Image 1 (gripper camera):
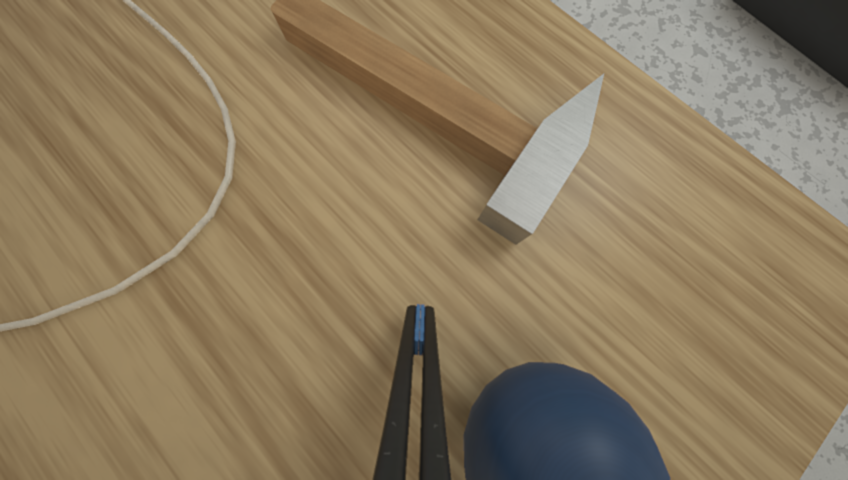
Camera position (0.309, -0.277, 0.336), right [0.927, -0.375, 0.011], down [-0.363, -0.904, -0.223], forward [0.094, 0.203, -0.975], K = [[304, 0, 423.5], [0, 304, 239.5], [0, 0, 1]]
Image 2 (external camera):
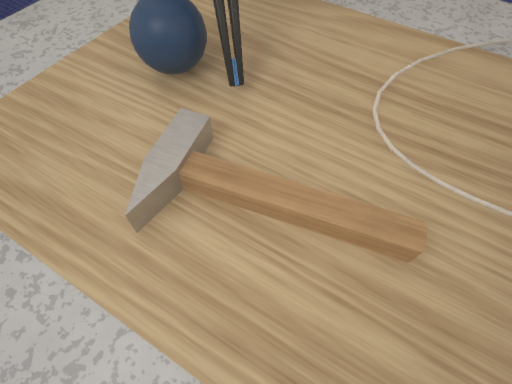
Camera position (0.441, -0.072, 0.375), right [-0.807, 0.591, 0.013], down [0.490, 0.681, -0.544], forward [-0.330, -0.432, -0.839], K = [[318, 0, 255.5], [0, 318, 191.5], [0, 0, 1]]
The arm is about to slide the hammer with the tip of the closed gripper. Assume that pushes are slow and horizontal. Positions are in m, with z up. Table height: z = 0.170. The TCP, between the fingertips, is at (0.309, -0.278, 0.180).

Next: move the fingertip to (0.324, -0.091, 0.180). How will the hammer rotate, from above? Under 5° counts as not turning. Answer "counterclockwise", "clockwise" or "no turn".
clockwise

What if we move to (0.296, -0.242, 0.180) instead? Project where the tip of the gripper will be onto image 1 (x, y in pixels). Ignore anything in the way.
(370, 254)

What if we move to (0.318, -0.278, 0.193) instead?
(439, 303)

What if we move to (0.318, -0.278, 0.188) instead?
(438, 303)
